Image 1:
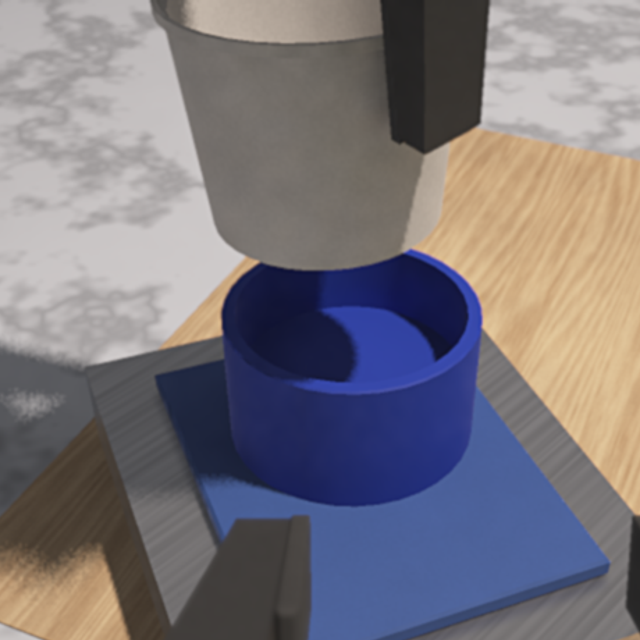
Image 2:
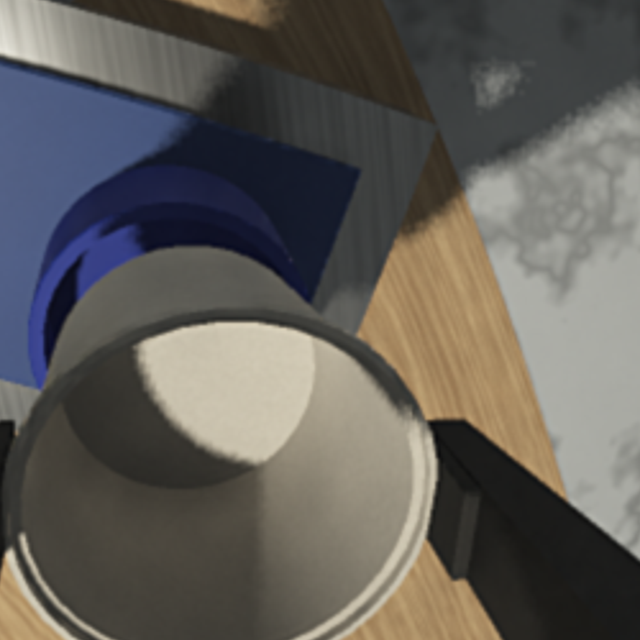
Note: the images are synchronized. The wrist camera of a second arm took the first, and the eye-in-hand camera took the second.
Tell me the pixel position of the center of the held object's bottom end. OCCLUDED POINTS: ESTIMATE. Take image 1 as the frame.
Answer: (327, 208)
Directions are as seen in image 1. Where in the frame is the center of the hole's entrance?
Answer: (351, 308)
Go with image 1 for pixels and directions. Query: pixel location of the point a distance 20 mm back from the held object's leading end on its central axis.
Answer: (321, 111)
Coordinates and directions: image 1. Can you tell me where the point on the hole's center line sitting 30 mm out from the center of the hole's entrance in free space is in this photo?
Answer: (352, 182)
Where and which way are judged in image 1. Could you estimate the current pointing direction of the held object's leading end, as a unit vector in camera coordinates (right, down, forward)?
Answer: [0.03, 0.76, 0.65]
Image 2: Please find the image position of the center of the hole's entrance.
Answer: (171, 343)
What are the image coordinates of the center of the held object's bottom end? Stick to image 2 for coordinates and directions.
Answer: (187, 375)
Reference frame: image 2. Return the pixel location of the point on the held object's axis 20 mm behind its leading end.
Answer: (202, 432)
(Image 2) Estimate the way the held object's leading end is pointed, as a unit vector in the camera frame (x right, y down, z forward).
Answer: [-0.04, -0.37, 0.93]
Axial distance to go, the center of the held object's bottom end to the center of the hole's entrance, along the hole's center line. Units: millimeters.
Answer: 25 mm
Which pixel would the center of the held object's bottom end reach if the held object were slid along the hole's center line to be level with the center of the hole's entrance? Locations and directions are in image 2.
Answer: (178, 318)
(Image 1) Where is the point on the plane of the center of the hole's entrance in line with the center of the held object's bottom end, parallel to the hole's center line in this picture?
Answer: (329, 314)
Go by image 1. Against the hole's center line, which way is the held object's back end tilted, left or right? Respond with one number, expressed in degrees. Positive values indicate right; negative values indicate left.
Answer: -2
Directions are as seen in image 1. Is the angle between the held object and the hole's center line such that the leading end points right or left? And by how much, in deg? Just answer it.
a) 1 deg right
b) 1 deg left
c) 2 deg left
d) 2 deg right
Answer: d
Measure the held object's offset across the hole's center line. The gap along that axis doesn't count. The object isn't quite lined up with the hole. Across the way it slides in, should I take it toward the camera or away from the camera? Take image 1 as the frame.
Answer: away
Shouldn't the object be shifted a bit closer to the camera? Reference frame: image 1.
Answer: No
